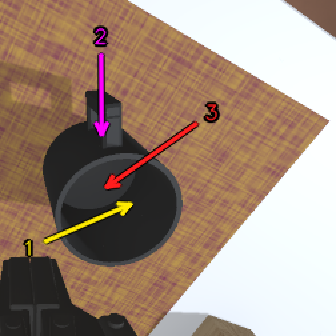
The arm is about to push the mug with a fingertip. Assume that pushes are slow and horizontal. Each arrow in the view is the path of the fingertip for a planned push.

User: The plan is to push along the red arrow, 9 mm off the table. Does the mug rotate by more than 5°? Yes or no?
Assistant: Yes
